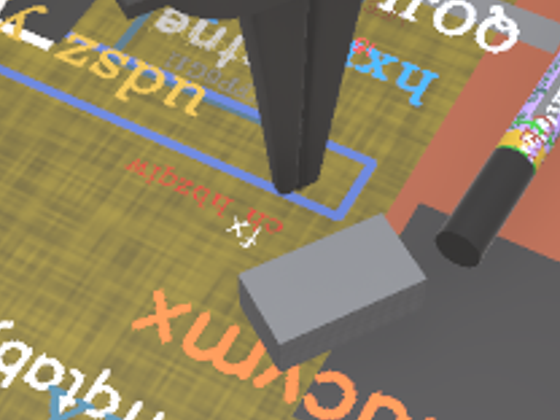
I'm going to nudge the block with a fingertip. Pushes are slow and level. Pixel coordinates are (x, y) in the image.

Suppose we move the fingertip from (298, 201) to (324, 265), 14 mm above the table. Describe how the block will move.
It slides along with almost no turn.
